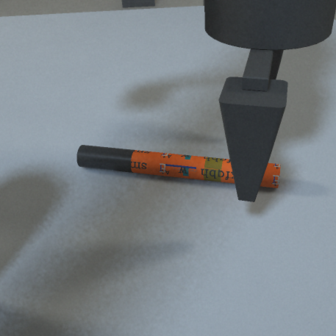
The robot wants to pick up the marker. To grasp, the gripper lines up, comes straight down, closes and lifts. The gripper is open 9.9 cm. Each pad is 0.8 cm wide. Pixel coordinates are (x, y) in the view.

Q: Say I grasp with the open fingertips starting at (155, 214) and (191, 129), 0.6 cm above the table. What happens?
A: It's held firmly, and lifts cleanly.
